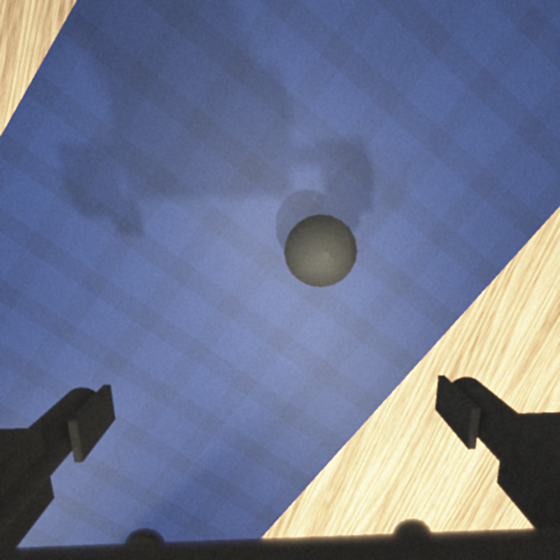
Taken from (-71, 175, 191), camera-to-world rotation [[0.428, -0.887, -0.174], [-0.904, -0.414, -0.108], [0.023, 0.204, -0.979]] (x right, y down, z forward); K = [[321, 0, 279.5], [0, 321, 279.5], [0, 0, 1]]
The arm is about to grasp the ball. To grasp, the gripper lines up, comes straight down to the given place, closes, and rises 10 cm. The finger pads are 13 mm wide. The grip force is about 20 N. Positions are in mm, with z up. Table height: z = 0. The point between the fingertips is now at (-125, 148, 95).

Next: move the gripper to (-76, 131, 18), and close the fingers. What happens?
It's held firmly, and lifts cleanly.

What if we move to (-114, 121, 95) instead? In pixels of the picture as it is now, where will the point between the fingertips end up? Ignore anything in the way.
(363, 400)

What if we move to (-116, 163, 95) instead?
(246, 357)

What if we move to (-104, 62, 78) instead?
(492, 411)

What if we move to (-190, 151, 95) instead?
(193, 540)

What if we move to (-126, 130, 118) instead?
(337, 476)

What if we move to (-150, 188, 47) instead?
(176, 352)

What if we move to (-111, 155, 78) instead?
(274, 334)
